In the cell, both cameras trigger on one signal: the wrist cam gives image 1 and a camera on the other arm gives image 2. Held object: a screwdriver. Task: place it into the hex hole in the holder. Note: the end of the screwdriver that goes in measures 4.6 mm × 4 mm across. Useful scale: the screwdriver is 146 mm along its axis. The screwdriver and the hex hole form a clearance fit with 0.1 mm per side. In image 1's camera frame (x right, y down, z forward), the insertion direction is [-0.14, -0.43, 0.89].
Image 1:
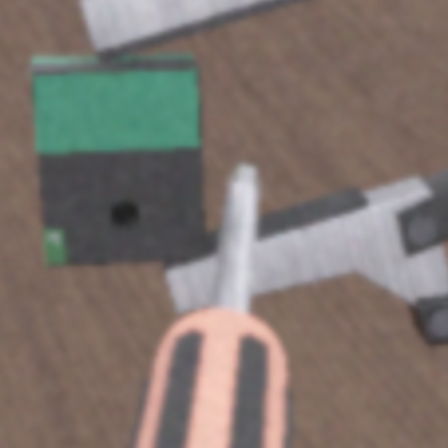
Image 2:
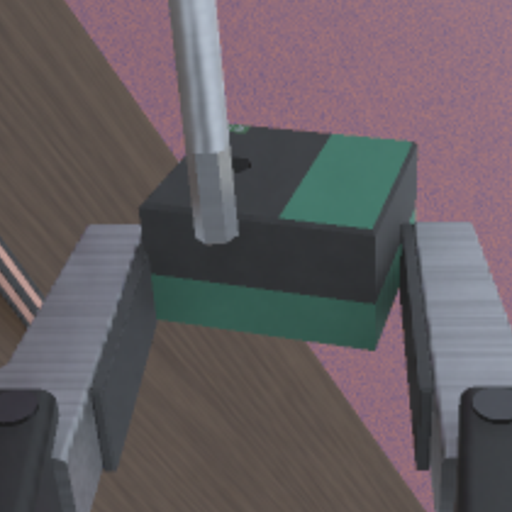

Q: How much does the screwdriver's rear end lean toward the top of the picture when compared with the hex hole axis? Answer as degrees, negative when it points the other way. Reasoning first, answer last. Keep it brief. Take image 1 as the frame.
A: Tip at [245, 178]
50 mm back along its center line: [231, 288]
If it were straight, that would be at [290, 254]
The difference has a component of 33.7 px toward the bottom of the picture
At about 8.25 px/mm, that's 33.7 / 8.25 = 4.1 mm
Its rear end leans asin(4.1 / 50) = 5° that way, so its tip points toward the top of the picture
Answer: -5
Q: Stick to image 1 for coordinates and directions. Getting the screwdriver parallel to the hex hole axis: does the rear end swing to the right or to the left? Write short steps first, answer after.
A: Tip at [245, 178]
50 mm back along its center line: [231, 288]
If it were straight, that would be at [290, 254]
The difference has a component of 58.8 px to the left
At about 8.22 px/mm, that's 58.8 / 8.22 = 7.2 mm
Its rear end leans asin(7.2 / 50) = 8° that way, so its tip points to the right
Answer: Right
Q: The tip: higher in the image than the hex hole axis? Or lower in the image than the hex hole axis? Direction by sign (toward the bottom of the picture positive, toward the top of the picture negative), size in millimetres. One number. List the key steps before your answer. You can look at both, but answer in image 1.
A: Tip at [245, 178], hex hole at [124, 215]
Gap along the axis ≈ 0.5 mm
Pushed straight in, it lands at [244, 178]
Its miss has a component of 34.0 px toward the top of the picture
Scale that way ≈ 6.89 px/mm
Offset = 34.0 / 6.89 = 4.9 mm
Answer: -4.9
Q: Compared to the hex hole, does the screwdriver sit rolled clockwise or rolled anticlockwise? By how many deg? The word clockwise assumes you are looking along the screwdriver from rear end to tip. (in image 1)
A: Unclear from this view: somewhere between 2° clockwise and 26° anticlockwise. I'd look again from closer, or from another side.
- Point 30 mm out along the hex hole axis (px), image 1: [135, 261]
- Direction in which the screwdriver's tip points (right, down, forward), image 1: [0.01, -0.51, 0.86]
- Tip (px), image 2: [217, 238]
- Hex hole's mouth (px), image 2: [233, 165]
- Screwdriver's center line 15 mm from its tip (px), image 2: [202, 99]
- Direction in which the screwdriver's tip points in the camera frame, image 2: [0.06, 0.92, 0.39]
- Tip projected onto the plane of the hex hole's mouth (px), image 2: [217, 242]
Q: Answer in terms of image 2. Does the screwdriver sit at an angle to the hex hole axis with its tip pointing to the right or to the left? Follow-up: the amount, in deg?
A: 1° right
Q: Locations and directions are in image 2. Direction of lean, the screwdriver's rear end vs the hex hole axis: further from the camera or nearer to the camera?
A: Further
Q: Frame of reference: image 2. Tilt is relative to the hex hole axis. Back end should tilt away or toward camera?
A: toward
